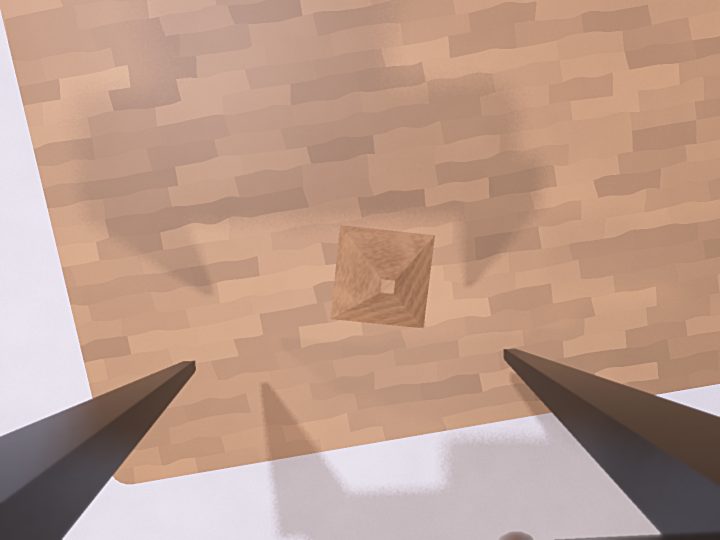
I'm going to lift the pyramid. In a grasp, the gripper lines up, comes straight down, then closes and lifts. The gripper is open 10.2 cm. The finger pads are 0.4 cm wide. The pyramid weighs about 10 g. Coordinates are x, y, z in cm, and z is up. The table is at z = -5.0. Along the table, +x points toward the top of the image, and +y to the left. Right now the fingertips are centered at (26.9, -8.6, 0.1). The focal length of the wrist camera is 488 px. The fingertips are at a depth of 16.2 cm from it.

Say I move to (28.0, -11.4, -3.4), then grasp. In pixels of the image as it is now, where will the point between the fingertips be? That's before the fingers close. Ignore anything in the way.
(421, 307)

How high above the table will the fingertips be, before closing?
1.6 cm

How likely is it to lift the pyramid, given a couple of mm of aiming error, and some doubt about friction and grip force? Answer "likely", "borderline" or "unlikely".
unlikely
